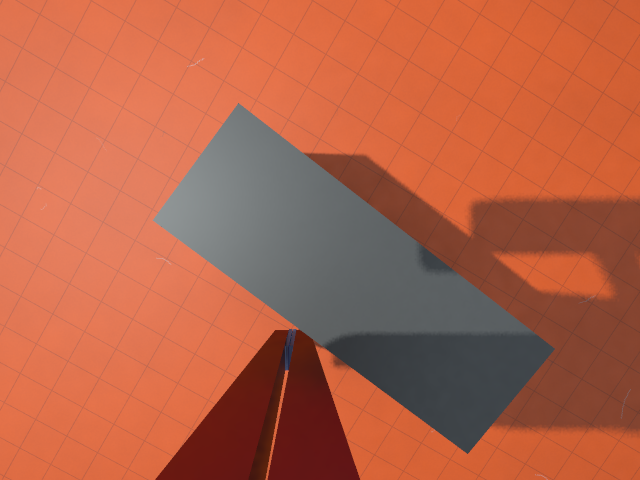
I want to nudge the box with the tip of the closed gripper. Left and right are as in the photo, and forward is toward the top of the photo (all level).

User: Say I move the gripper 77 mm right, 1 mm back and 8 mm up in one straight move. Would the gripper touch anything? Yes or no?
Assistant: Yes

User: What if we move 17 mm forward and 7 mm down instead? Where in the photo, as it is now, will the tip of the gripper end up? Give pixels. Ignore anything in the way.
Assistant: [293, 297]
